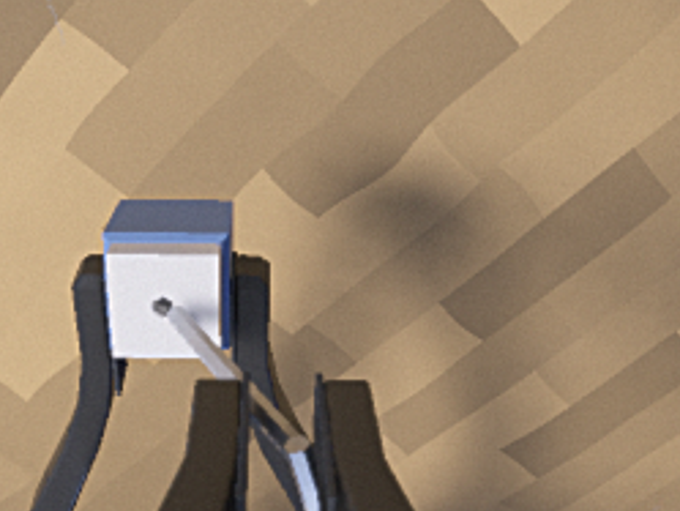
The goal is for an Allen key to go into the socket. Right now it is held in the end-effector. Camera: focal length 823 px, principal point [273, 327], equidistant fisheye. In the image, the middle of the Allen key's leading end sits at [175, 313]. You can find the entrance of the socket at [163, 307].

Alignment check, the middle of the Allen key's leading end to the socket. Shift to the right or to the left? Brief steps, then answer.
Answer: Leading end at [175, 313], socket at [163, 307]
Gap along the axis ≈ 1.4 mm
Pushed straight in, it lands at [176, 310]
Its miss has a component of 12.5 px to the right
Scale that way ≈ 6.22 px/mm
Offset = 12.5 / 6.22 = 2.0 mm
So: left
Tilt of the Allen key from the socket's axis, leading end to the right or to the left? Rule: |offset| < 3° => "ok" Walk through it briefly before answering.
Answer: Leading end at [175, 313]
30 mm back along its center line: [256, 406]
If it were straight, that would be at [153, 417]
The difference has a component of 99.3 px to the right
At about 7.78 px/mm, that's 99.3 / 7.78 = 12.8 mm
Its rear end leans asin(12.8 / 30) = 25° that way, so its leading end points to the left
So: left
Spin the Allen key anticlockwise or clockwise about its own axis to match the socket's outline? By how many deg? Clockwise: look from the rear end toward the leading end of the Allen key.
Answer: Hard to tell from this view: probably between 37° clockwise and 2° clockwise. A closer look or another angle would help.
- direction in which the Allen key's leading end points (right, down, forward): [-0.45, -0.41, 0.79]
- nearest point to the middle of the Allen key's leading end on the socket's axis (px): [162, 311]
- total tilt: 26°
